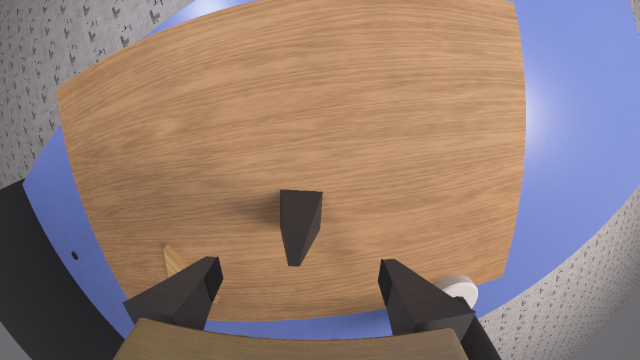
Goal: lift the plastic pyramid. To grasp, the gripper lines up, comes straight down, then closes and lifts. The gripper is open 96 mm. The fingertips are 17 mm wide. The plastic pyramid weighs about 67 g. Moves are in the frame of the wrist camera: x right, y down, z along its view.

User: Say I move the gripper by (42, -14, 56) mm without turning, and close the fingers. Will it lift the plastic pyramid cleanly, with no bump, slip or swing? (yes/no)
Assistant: no

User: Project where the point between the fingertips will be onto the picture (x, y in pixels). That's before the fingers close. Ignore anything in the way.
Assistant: (356, 229)

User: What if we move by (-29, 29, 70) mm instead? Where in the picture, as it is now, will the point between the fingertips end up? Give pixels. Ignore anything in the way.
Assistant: (273, 274)

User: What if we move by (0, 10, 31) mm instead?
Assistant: (302, 270)
